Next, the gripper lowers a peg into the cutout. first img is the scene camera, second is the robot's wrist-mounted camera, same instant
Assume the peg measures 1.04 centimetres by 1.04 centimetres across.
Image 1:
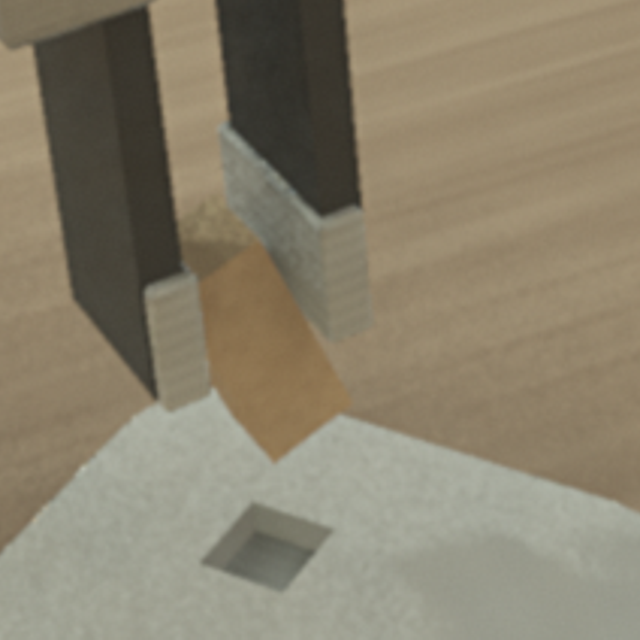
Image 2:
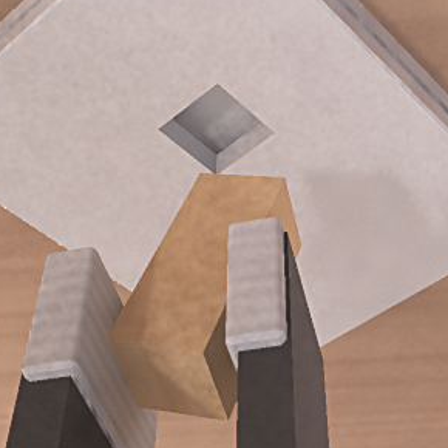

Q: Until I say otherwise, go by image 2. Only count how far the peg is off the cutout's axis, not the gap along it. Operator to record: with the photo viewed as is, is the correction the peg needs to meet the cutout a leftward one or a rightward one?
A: Leftward
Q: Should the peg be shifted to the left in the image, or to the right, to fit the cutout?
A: It should be shifted to the left.
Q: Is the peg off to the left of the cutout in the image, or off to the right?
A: It's off to the right.
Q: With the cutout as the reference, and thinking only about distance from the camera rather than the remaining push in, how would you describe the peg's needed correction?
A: Further from the camera
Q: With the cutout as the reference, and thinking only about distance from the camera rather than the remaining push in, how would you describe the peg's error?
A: Closer to the camera than the target
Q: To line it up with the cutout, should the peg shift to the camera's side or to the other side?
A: the other side
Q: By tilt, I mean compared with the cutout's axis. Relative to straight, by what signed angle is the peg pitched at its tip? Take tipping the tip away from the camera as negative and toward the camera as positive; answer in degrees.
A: +1.9°
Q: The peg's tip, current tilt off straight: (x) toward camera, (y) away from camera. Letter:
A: x
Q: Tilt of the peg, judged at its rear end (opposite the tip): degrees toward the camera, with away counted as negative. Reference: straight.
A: -1.9°
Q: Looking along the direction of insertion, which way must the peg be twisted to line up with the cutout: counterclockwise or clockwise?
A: counterclockwise
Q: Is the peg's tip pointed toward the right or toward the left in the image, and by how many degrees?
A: Toward the right, 18.8°
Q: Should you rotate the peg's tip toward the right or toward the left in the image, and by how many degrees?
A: Toward the left, 18.8°
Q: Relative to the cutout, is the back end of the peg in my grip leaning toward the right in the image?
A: No
